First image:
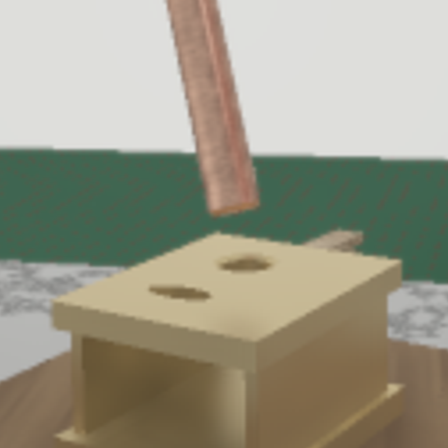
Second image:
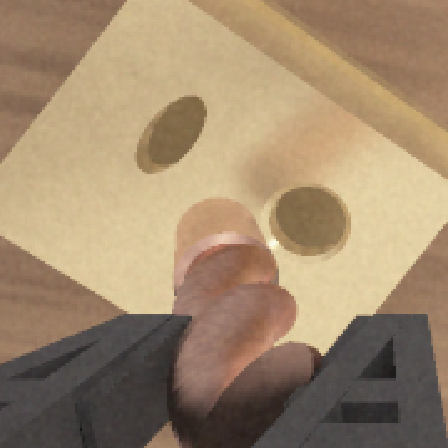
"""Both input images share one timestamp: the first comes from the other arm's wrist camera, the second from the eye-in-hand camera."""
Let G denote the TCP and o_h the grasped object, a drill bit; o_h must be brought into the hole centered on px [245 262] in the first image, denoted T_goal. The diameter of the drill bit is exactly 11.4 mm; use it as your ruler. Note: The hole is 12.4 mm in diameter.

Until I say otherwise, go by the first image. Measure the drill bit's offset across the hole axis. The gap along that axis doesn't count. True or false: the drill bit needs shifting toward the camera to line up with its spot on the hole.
False

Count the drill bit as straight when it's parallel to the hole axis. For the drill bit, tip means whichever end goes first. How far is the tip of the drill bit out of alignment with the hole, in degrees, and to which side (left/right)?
11 degrees, right

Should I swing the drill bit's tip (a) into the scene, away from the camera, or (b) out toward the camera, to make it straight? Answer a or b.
a

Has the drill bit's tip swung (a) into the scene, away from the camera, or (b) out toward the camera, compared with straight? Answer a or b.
b

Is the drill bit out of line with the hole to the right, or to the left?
left

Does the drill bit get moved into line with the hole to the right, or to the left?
right

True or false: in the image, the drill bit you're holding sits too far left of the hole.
True
